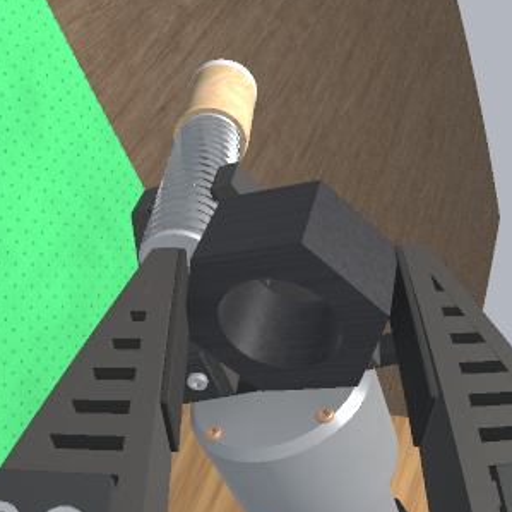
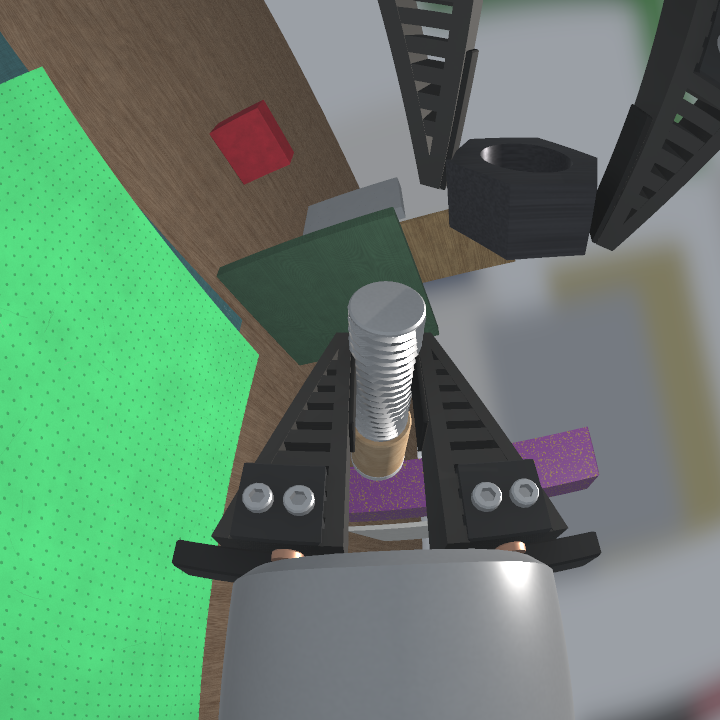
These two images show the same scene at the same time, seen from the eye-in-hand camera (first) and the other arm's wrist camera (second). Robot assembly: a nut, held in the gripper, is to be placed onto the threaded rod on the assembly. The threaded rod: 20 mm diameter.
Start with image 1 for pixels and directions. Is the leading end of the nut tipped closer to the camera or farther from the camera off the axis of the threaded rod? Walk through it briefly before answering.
If it were straight, the nut would be seen about 41° from end-on
It's seen about 42° from end-on
Its back end leans 42 - 41 = 1° farther from the camera, so its leading end points closer to the camera
Answer: closer

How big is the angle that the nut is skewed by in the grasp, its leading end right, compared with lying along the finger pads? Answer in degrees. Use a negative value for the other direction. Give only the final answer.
14

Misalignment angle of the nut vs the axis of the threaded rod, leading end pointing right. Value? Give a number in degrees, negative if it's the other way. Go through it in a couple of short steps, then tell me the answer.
Leading end at [299, 260]
10 mm back along its center line: [288, 297]
If it were straight, that would be at [298, 298]
The difference has a component of 10.2 px left
At about 5.82 px/mm, that's 10.2 / 5.82 = 1.8 mm
Its back end leans asin(1.8 / 10) = 10° that way, so its leading end points right
Answer: 10

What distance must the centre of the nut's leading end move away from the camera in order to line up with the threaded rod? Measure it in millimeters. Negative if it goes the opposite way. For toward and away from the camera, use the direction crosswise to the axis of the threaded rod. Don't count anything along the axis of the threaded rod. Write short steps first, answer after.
Image 1: leading end at [299, 260], threaded rod at [179, 264]
Image 2: leading end at [523, 222], threaded rod at [387, 304]
Let g be the gap along the axis, d the offset away from image 1's camera, and s the offset to the right in image 1
s ≈ 24.1 mm
In image 1 it looks -5.9 mm out along the axis: 0.68 g + 0.73 d - 0.09 s = -5.9
In image 2 it looks 22.6 mm out along the axis: 0.73 g - 0.62 d - 0.28 s = 22.6
Solving: g = 20.0 mm, d = -23.8 mm
Answer: 23.8
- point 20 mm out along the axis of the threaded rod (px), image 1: [164, 328]
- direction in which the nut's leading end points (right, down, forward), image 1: [0.25, -0.66, 0.71]
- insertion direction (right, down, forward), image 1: [0.08, -0.68, 0.73]
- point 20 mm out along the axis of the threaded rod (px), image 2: [391, 235]
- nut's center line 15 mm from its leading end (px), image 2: [526, 164]
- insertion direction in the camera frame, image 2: [0.00, 0.64, 0.77]
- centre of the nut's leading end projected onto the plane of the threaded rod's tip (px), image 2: [504, 284]
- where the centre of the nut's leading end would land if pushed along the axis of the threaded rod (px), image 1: [301, 196]

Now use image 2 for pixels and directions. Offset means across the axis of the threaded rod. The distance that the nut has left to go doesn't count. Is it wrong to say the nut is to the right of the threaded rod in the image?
No

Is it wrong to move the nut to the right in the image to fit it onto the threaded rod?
Yes
